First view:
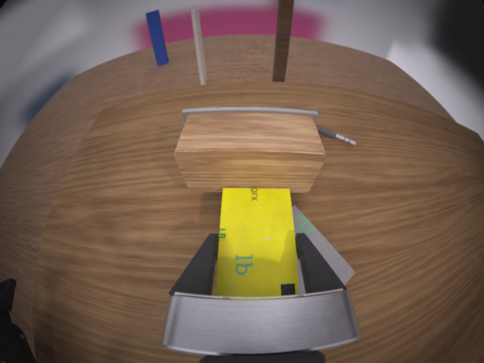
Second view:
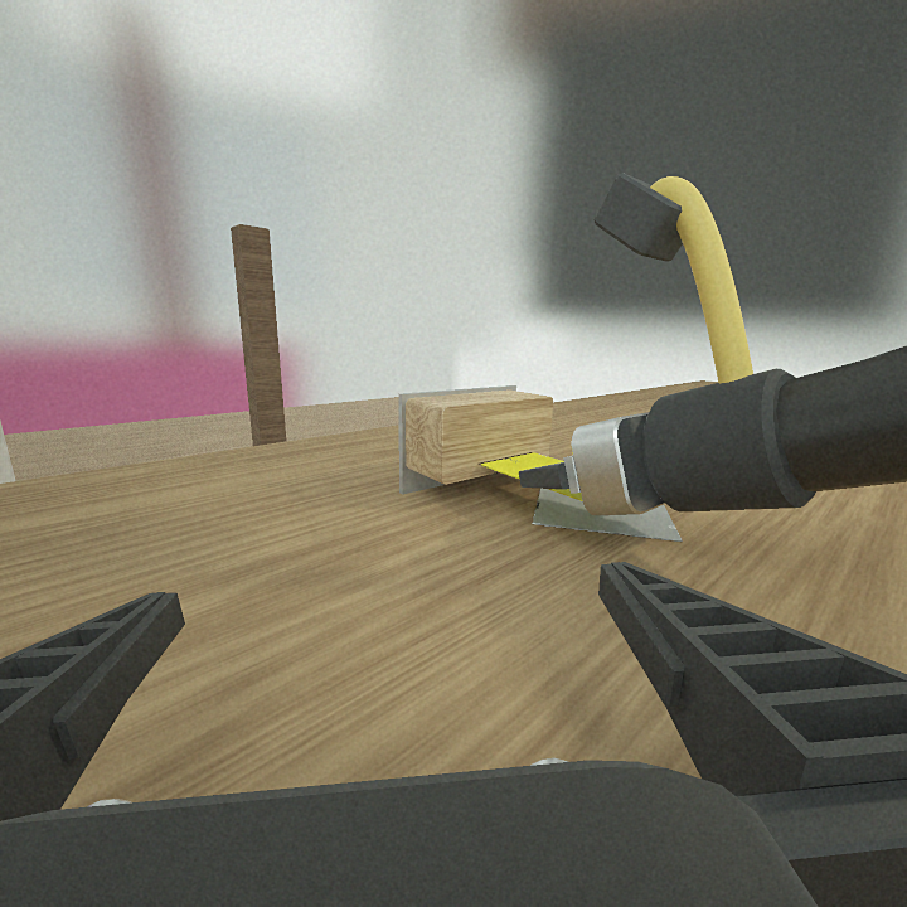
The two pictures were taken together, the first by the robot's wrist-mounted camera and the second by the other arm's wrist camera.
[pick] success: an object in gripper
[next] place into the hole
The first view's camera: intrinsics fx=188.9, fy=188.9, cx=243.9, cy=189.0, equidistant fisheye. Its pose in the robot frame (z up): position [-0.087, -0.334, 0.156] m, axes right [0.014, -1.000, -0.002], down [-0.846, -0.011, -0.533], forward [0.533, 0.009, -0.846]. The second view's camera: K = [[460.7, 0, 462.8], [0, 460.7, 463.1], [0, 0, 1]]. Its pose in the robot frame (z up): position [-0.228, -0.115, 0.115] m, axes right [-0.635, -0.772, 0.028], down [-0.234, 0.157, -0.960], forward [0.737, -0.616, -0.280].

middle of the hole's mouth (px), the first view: [256, 186]
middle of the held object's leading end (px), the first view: [256, 188]
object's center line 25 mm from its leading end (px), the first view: [257, 216]
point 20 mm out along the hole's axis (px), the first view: [256, 208]
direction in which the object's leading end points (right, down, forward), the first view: [0.01, -0.85, 0.53]
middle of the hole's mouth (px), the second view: [506, 458]
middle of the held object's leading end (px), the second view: [508, 458]
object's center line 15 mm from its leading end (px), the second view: [523, 463]
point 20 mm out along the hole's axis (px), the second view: [527, 464]
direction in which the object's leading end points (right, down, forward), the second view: [-0.64, -0.23, 0.74]
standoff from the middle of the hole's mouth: 2.0 mm
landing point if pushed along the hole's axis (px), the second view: [506, 458]
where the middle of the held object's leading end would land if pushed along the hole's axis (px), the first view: [256, 186]
